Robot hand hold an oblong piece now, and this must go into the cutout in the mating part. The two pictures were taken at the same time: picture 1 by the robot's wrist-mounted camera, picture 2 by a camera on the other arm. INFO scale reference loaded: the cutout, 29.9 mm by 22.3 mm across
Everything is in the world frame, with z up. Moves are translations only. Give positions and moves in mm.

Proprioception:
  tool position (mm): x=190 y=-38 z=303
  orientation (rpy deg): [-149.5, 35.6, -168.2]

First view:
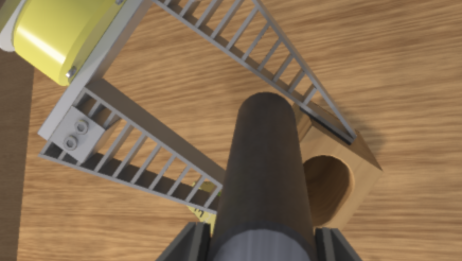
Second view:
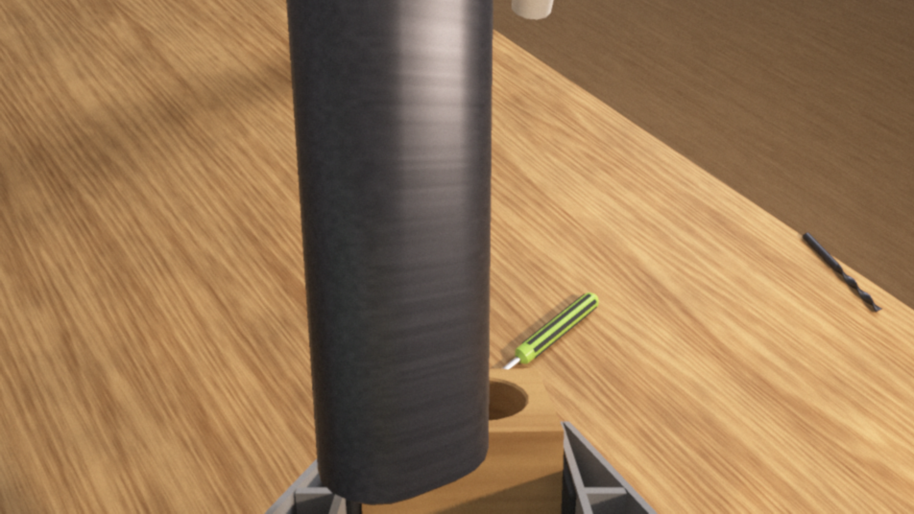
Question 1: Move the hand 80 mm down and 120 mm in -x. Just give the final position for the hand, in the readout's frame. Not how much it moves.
x=70 y=-38 z=223

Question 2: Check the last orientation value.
[-149.5, 35.6, -168.2]
